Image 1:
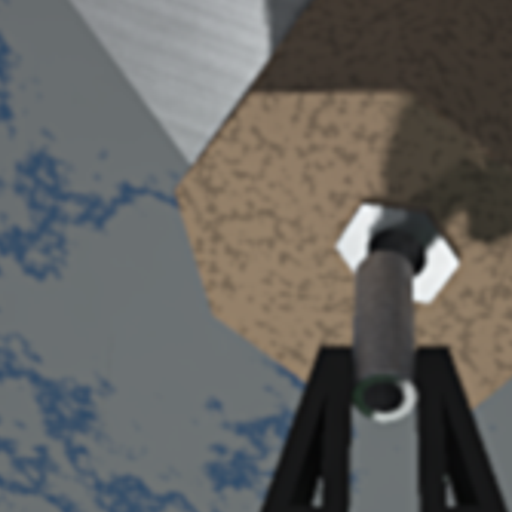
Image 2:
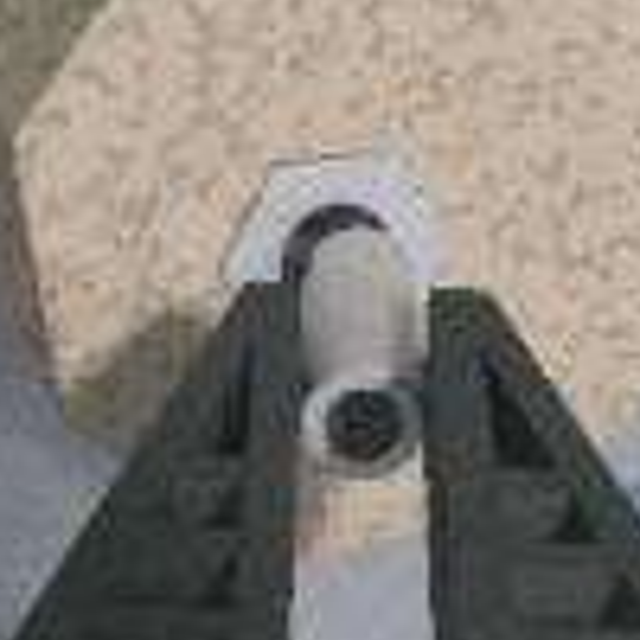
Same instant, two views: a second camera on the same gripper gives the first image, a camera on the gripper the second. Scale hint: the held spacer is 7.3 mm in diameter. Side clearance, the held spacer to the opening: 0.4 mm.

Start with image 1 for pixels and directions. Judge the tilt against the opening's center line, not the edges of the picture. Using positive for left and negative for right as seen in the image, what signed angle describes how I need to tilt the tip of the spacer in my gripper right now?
-15°
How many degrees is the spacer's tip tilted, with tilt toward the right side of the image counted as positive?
-15°
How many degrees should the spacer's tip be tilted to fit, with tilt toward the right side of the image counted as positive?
15°
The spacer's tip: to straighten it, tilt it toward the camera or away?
Toward, by 9°.
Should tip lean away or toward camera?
toward
